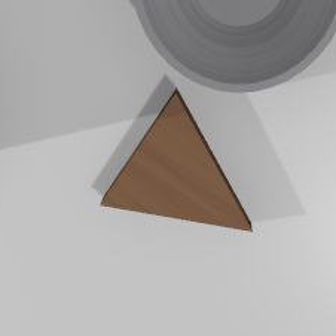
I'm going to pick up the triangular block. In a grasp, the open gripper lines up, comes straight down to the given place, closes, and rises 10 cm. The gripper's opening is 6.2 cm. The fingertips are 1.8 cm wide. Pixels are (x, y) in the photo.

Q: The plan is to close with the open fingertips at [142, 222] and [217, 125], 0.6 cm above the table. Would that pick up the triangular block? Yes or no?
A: Yes
